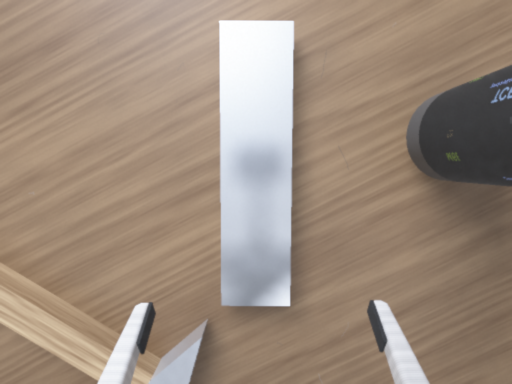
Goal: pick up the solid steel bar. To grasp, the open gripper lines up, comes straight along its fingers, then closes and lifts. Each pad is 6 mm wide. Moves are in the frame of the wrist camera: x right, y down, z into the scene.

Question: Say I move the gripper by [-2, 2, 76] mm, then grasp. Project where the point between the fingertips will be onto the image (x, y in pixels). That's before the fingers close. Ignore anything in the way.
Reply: [255, 263]

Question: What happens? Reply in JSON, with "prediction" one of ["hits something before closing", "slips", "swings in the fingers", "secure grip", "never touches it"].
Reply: {"prediction": "swings in the fingers"}

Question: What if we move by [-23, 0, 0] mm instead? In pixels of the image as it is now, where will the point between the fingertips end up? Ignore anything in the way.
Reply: [194, 306]

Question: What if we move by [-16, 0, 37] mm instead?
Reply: [225, 277]

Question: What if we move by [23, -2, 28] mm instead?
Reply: [313, 279]

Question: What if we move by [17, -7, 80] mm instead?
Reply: [287, 247]

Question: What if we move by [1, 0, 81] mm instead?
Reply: [261, 258]

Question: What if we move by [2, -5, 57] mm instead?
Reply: [263, 258]

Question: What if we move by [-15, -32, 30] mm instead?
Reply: [224, 207]

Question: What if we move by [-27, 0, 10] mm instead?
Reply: [188, 295]
